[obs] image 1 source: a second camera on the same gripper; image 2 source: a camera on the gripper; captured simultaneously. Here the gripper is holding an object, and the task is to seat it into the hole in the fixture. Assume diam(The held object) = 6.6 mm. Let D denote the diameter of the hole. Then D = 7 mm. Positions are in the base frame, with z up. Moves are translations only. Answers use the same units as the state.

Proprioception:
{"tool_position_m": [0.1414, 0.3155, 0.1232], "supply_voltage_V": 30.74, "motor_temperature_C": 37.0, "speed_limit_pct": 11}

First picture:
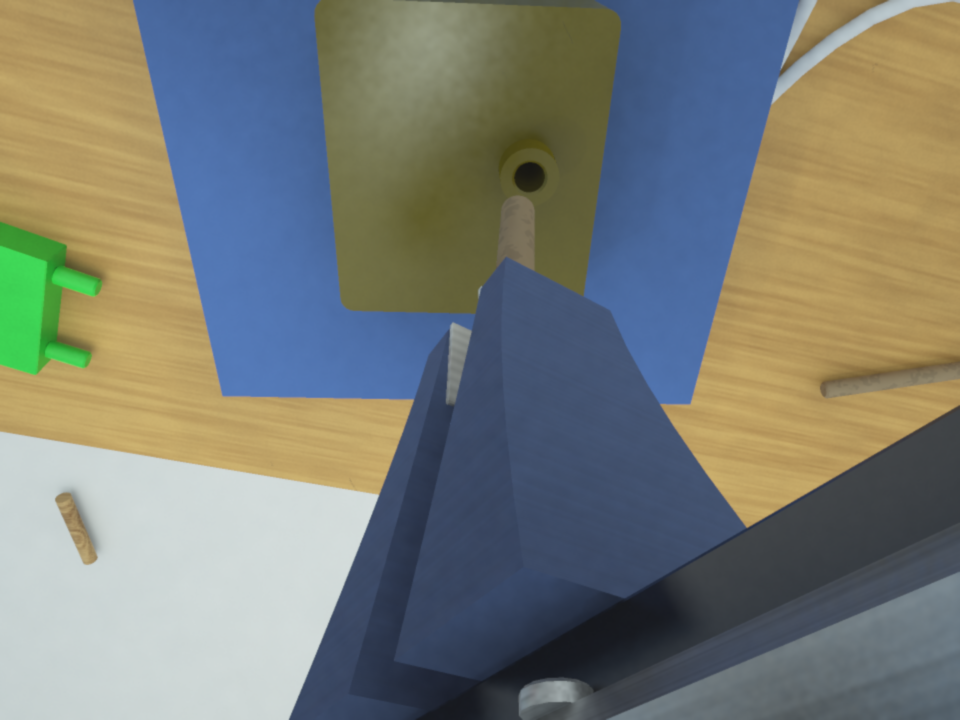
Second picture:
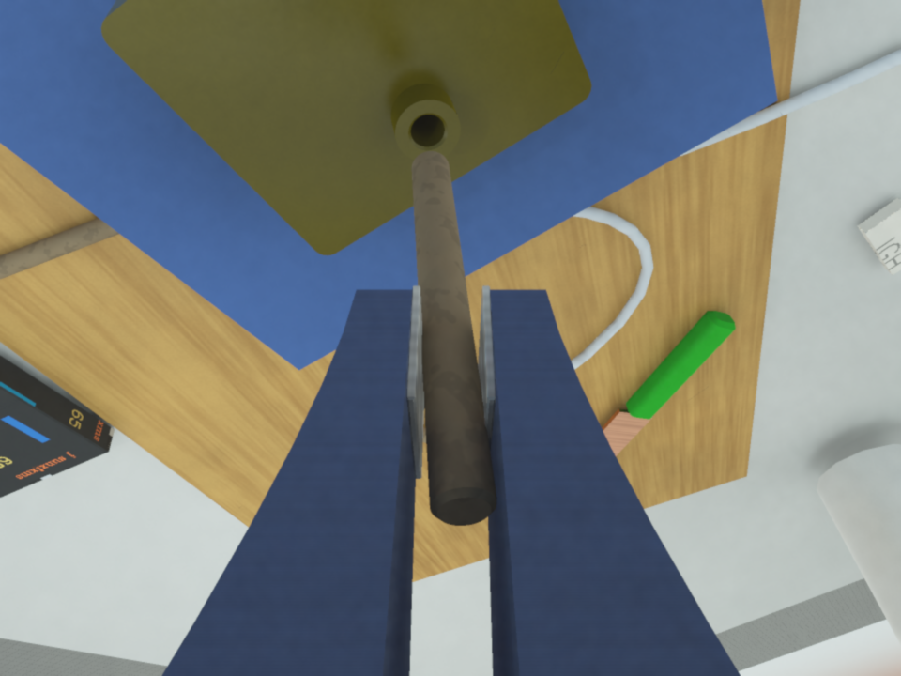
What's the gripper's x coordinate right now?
0.1414 m
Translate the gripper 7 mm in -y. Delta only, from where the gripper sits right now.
[0.0000, -0.0070, 0.0000]
